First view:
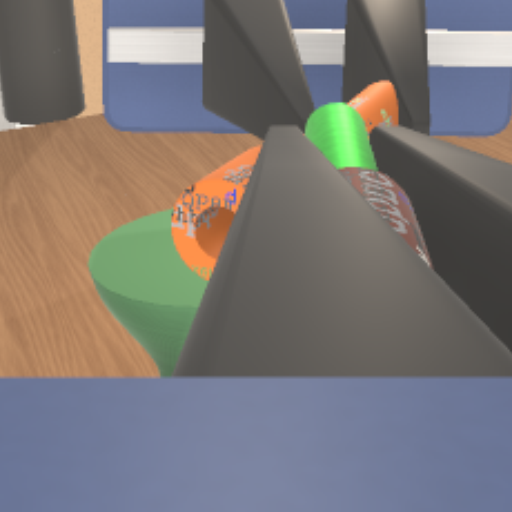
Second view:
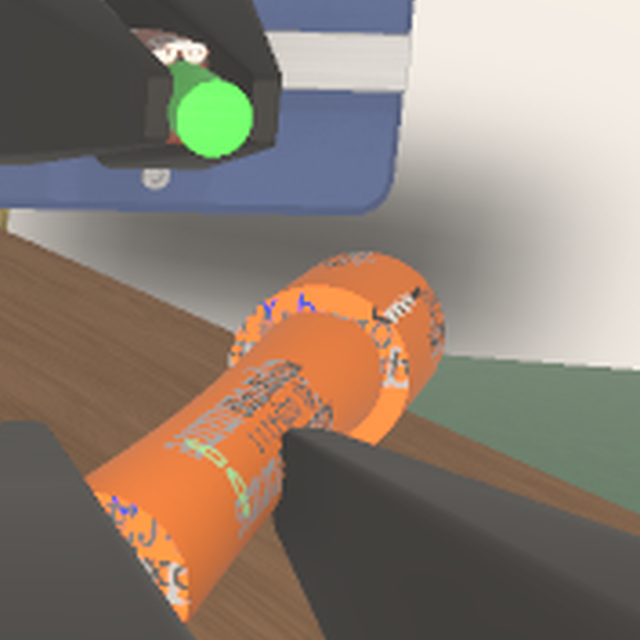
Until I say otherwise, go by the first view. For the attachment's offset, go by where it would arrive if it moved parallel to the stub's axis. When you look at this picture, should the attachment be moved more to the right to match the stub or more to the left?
right
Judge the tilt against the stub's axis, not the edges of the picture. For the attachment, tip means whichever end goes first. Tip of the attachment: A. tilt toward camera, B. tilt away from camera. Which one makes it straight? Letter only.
B
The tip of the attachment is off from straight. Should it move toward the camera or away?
away
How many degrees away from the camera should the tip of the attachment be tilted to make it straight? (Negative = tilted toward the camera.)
2°
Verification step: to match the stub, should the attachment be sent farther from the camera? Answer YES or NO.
NO
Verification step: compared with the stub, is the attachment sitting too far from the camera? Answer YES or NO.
YES
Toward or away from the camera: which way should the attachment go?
Toward the camera
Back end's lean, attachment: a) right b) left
a
